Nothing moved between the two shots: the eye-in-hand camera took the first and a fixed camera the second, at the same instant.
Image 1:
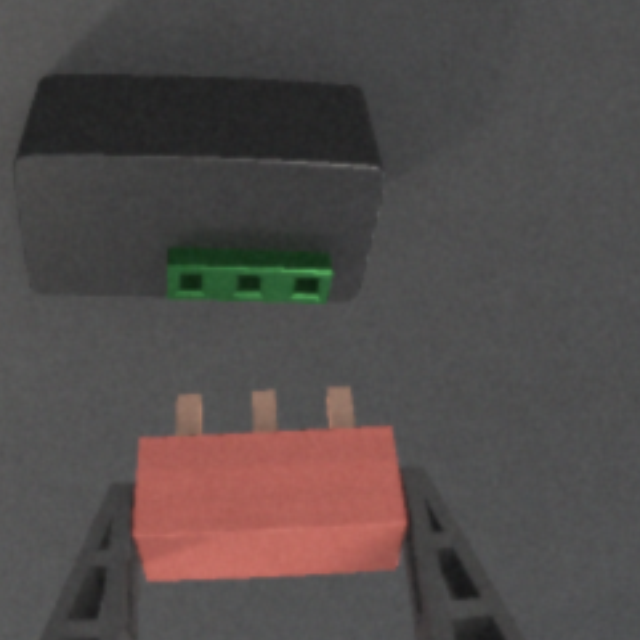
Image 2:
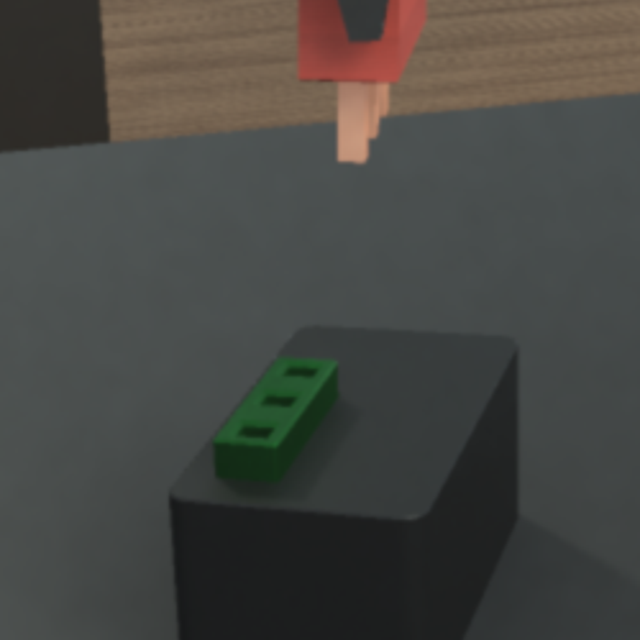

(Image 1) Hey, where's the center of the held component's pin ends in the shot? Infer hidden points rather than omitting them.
(264, 398)
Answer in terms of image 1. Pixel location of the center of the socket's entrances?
(249, 286)
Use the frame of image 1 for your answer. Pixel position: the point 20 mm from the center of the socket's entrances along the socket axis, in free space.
(252, 360)
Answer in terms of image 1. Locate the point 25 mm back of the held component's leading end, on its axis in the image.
(270, 530)
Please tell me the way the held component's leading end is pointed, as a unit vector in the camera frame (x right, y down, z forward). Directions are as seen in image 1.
[-0.02, -0.77, 0.64]
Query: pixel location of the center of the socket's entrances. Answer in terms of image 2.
(277, 397)
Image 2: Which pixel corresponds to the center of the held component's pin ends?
(363, 134)
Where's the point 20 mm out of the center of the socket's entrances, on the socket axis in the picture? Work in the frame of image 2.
(271, 269)
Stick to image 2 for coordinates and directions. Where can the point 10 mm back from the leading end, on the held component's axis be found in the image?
(364, 63)
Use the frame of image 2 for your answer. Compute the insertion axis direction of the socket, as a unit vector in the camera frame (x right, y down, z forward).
[0.07, 0.92, 0.39]
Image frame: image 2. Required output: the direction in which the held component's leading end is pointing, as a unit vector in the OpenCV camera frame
[0.02, 0.92, 0.40]
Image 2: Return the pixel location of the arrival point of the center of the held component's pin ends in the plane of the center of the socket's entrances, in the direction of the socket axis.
(371, 404)
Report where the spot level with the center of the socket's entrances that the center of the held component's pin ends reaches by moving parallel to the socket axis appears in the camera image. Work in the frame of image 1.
(254, 233)
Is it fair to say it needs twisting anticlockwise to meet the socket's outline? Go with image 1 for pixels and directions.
No
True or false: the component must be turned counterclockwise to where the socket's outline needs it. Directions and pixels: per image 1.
False
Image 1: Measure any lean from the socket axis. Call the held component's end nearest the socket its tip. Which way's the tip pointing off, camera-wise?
Away from the camera.
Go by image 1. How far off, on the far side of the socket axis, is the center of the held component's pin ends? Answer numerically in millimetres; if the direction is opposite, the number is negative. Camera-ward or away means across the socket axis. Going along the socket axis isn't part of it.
-14
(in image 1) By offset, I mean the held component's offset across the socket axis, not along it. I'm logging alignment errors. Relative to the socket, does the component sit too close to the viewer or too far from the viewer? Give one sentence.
It sits too close to the viewer.
